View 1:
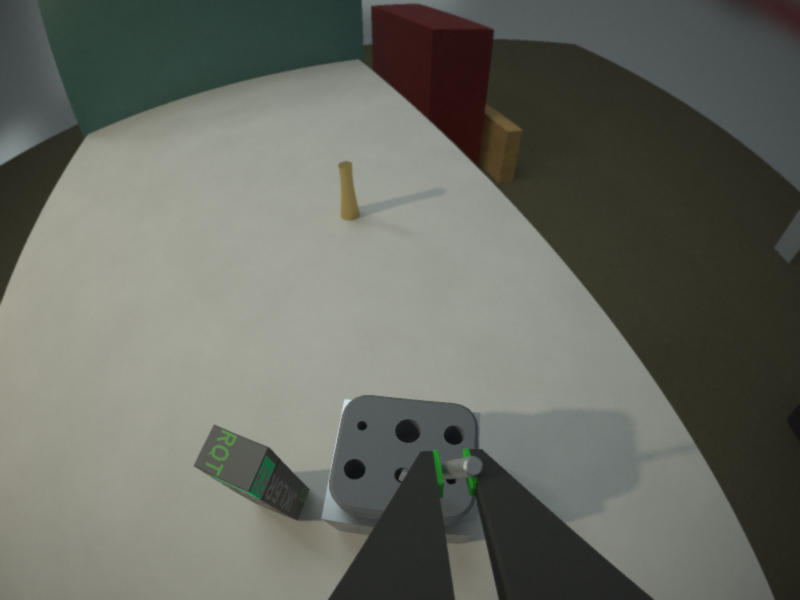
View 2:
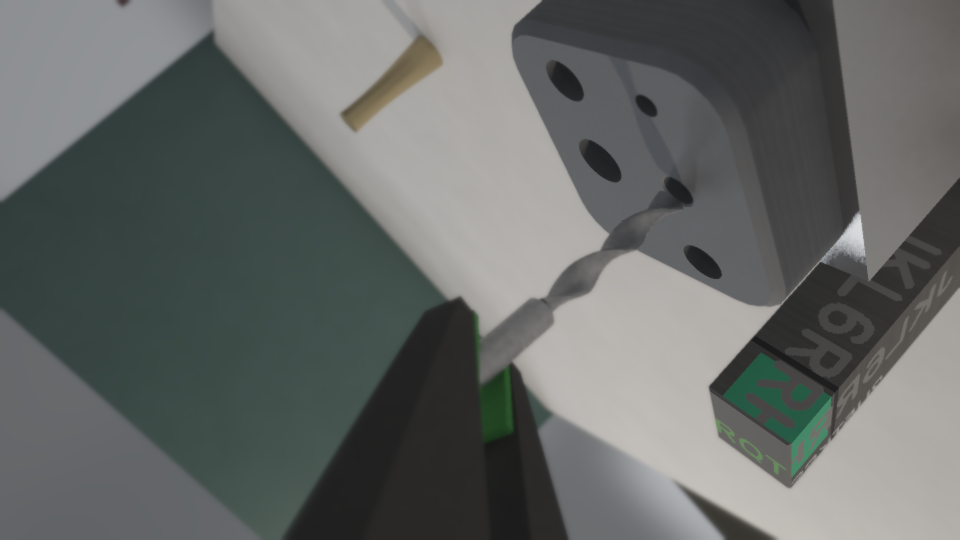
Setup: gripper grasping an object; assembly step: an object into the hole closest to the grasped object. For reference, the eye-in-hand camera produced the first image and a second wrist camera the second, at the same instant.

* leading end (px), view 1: (403,475)
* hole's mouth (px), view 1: (402,475)
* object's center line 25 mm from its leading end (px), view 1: (424,472)
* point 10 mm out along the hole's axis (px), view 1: (403,468)
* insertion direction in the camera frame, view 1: [0.00, 0.64, 0.77]
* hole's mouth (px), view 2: (677,191)
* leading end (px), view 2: (670,200)
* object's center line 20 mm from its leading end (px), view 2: (600,261)
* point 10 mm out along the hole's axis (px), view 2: (639,230)
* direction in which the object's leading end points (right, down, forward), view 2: [0.68, -0.53, 0.50]
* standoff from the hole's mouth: 2.3 mm
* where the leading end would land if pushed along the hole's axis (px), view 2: (679,191)
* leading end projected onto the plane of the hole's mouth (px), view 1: (403,476)
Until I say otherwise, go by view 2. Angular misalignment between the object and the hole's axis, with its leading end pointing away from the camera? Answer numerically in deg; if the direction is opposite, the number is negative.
+19
